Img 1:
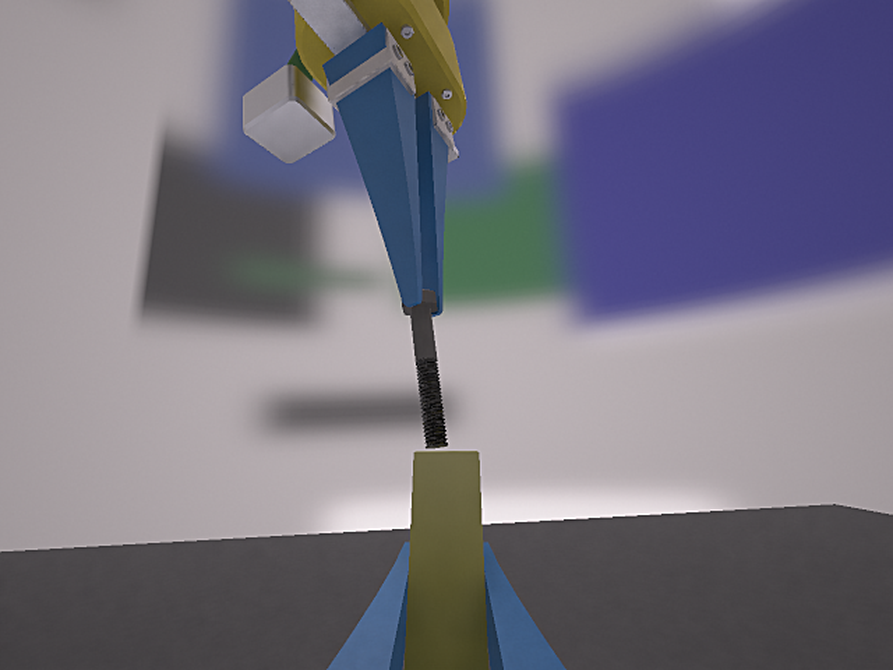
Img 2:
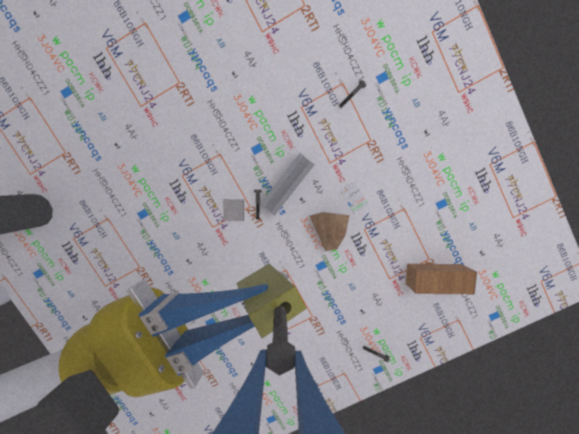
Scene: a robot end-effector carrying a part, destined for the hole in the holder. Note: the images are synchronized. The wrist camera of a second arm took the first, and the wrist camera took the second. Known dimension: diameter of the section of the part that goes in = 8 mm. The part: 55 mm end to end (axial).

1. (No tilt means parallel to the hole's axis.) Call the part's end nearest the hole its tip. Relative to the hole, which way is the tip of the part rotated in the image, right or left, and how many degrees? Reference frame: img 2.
Right, 15 degrees

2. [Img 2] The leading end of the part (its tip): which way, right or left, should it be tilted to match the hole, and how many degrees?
Left, 15°

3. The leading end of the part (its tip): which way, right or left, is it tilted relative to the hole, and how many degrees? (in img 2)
Right, 15°

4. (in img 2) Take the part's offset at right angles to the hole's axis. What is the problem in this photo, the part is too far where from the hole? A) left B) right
A

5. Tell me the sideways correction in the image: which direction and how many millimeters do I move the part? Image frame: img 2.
Right, 5.4 mm
